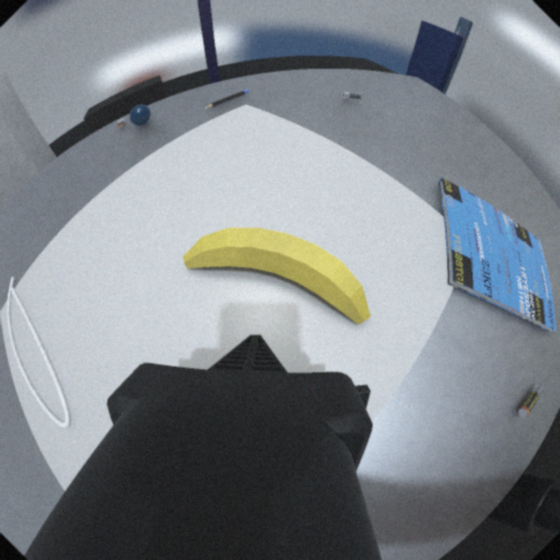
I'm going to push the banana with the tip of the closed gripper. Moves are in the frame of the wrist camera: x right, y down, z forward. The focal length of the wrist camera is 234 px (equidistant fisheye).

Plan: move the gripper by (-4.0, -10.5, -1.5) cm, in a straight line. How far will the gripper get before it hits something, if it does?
All the way
